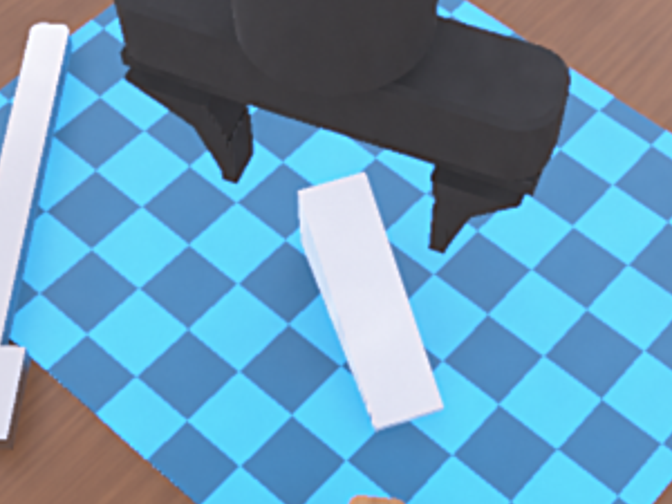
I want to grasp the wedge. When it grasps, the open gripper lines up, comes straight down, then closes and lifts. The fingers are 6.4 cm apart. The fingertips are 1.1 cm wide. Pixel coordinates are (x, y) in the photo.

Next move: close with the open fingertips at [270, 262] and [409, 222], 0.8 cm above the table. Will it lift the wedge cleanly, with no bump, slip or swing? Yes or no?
Yes
